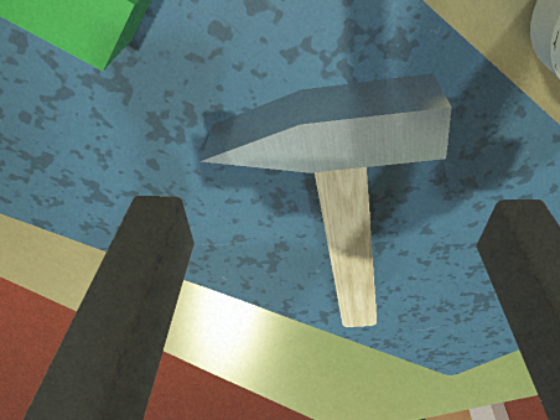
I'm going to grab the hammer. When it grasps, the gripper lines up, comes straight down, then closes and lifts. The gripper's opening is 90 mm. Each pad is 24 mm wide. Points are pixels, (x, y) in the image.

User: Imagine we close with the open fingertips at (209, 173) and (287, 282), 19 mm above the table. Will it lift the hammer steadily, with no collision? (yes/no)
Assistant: no
